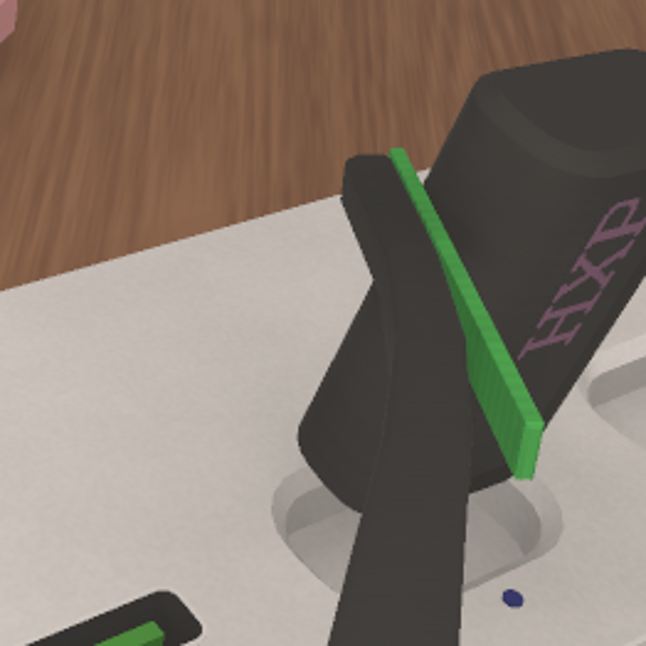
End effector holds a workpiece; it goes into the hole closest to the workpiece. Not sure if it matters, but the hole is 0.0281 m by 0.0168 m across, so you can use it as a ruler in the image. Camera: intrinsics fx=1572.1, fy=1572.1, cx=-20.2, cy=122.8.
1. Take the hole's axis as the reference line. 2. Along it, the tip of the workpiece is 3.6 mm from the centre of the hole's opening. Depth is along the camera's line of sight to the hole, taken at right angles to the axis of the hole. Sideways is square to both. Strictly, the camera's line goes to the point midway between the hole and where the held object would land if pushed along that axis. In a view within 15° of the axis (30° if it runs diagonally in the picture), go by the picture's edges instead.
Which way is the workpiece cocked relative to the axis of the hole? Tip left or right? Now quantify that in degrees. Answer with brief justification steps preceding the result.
Tip at [405, 454]
30 mm back along its center line: [529, 242]
If it were straight, that would be at [479, 216]
The difference has a component of 54.9 px right
At about 11.38 px/mm, that's 54.9 / 11.38 = 4.8 mm
Its back end leans asin(4.8 / 30) = 9° that way, so its tip points left
Answer: 9 degrees left
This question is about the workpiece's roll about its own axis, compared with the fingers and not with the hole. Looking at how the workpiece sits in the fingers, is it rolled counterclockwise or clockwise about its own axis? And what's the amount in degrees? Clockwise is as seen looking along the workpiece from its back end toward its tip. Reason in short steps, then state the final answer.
Across its tip, its midline runs from [370, 414] to [441, 497]
Square in the fingers, that would run from [393, 413] to [417, 498]
So it's rolled about 29° counterclockwise
Answer: 29 degrees counterclockwise
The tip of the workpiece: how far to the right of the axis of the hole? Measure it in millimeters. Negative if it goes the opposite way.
-2.9
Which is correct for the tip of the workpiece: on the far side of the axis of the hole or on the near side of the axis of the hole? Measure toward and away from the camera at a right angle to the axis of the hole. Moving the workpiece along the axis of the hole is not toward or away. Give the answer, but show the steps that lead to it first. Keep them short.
Tip at [405, 454], hole at [418, 511]
Gap along the axis ≈ 3.6 mm
Pushed straight in, it lands at [397, 480]
Its miss has a component of 21.5 px to the far side
Scale that way ≈ 6.36 px/mm
Offset = 21.5 / 6.36 = 3.4 mm
Answer: far side
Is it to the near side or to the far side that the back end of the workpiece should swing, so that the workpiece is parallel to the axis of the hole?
far side
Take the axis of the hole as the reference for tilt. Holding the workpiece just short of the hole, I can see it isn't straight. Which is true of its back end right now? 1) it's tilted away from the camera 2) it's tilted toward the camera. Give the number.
2
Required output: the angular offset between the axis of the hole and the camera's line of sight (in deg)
49
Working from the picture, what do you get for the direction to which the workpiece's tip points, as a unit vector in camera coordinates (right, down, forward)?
[-0.22, 0.78, 0.59]
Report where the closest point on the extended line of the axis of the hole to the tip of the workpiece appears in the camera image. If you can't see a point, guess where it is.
[426, 485]
